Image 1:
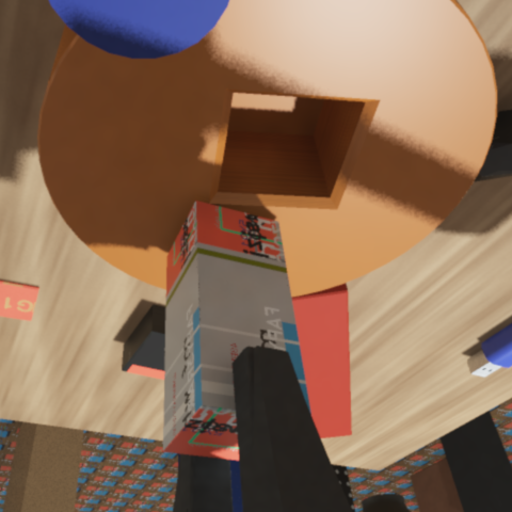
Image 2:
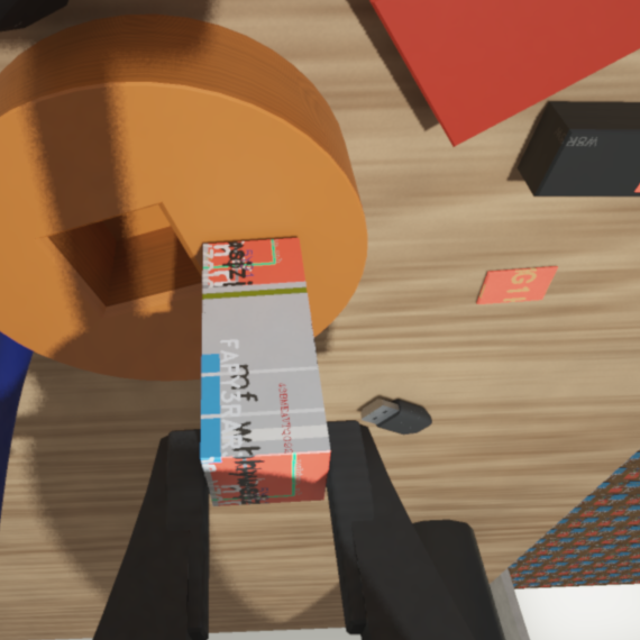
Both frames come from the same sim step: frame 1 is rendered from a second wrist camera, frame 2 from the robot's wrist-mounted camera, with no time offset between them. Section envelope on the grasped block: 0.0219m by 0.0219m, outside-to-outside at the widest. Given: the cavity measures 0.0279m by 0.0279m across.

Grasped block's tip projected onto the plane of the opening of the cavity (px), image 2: (253, 269)
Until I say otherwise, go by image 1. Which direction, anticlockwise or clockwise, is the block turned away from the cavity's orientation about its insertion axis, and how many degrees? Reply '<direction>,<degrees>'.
clockwise,15
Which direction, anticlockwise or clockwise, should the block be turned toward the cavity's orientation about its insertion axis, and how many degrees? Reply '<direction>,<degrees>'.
anticlockwise,15
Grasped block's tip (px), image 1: (221, 239)
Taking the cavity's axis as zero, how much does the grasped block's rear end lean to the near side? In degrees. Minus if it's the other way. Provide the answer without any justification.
0
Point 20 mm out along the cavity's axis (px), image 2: (120, 335)
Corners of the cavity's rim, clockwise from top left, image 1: (234, 98), (367, 107), (331, 203), (217, 197)
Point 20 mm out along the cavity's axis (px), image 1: (301, 221)
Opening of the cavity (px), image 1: (287, 155)
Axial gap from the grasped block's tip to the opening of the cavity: 1.0 mm
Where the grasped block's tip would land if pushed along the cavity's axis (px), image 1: (220, 236)
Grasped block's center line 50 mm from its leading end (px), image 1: (234, 432)
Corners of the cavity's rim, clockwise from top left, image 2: (45, 242), (157, 210), (204, 288), (105, 313)
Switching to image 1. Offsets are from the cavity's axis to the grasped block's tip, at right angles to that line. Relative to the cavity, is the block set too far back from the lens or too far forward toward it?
Too far back from the lens, 23.7 mm.
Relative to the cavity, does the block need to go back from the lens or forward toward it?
Forward toward the lens, 23.7 mm.
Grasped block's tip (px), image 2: (253, 272)
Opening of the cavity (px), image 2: (129, 266)
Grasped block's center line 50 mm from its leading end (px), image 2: (266, 476)
